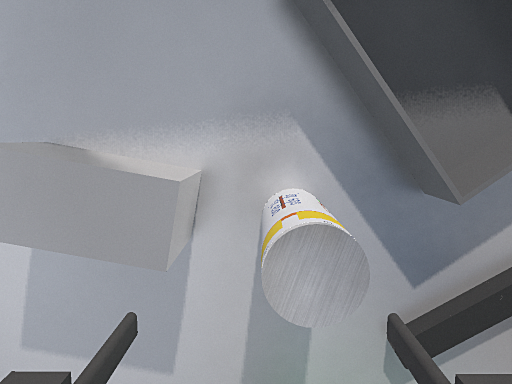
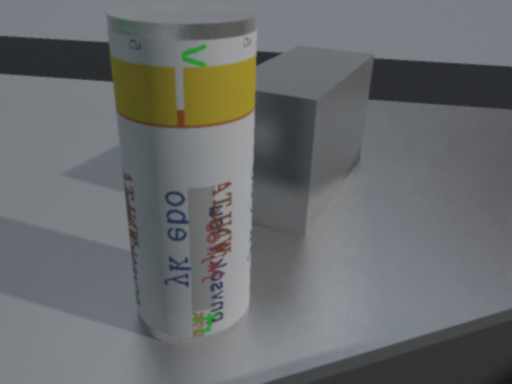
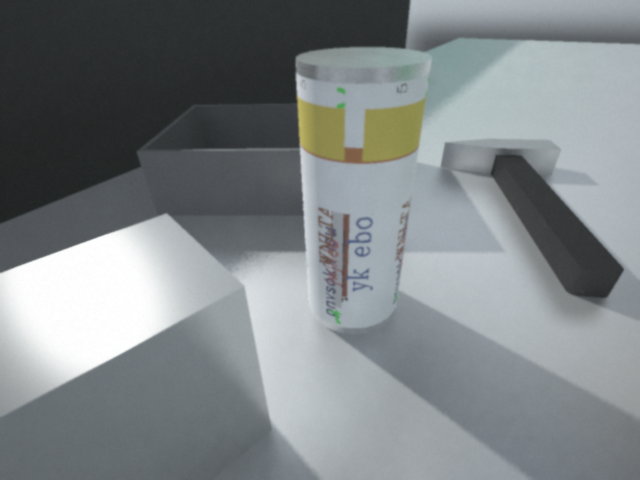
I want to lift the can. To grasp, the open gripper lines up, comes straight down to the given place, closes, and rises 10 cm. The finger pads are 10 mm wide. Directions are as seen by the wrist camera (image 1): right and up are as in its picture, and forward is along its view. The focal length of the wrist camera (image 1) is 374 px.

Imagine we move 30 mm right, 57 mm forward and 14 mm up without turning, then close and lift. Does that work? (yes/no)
yes
